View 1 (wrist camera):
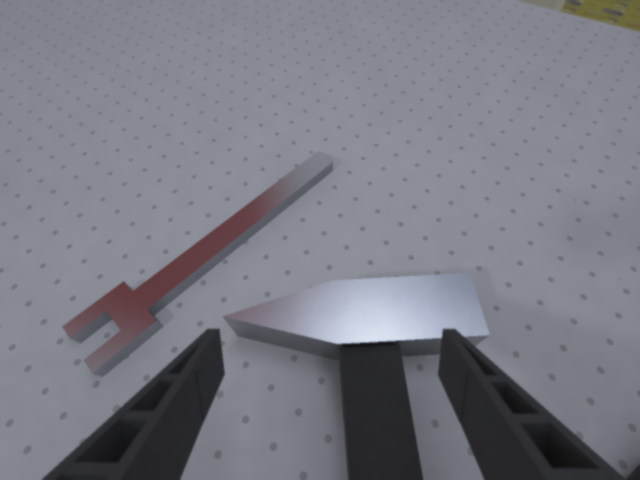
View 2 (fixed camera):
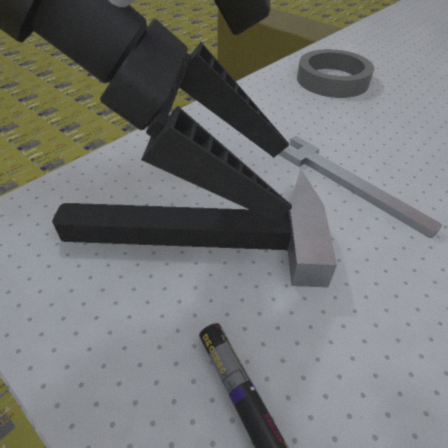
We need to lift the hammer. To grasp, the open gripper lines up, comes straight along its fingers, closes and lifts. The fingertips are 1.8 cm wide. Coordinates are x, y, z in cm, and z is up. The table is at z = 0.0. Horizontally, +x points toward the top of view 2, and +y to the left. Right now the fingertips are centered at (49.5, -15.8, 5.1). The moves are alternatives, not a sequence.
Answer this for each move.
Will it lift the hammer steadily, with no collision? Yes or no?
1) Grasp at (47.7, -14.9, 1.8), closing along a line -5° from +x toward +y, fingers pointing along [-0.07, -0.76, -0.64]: Yes
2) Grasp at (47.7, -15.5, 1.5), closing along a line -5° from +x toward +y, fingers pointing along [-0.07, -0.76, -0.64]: Yes
